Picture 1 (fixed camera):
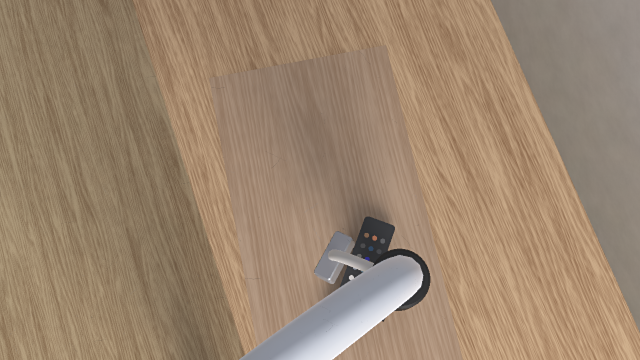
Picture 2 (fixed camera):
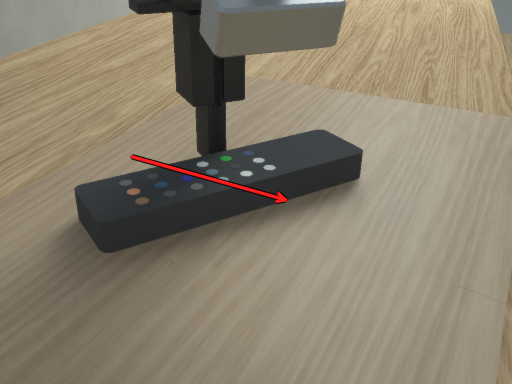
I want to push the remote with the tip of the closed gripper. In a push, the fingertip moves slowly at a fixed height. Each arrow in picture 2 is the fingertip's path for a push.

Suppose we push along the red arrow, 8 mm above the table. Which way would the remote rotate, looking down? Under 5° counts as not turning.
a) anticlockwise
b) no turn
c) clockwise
a

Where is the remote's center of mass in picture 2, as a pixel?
(230, 181)
